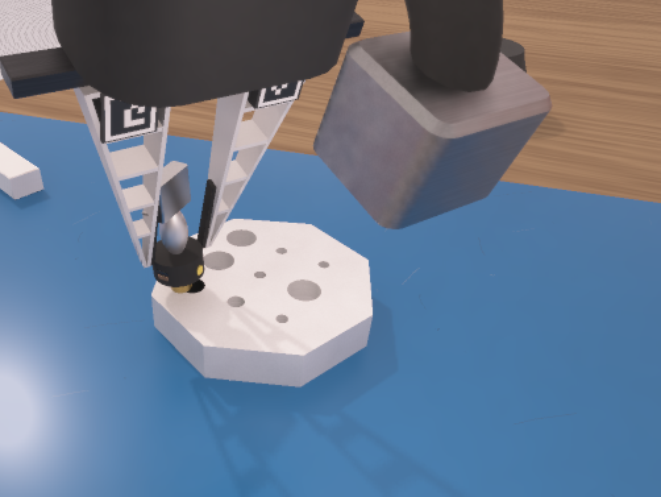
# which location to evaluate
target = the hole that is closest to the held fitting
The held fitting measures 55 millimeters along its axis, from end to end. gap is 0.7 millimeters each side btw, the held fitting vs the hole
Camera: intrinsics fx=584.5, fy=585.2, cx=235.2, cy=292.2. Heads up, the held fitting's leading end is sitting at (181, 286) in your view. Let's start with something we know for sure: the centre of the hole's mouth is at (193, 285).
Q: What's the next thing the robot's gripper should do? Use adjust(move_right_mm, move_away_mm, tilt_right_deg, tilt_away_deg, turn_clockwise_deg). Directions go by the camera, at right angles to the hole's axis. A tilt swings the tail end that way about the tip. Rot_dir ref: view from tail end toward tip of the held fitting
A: adjust(5.1, 1.8, 3, 2, 0)
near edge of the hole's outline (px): (193, 293)
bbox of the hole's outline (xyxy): [180, 278, 205, 293]
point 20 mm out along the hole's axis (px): (191, 247)
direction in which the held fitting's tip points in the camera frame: [0.04, 0.76, 0.65]
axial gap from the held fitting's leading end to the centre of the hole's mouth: 1.3 mm
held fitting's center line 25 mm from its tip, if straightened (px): (178, 238)
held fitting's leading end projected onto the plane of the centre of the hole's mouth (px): (181, 288)
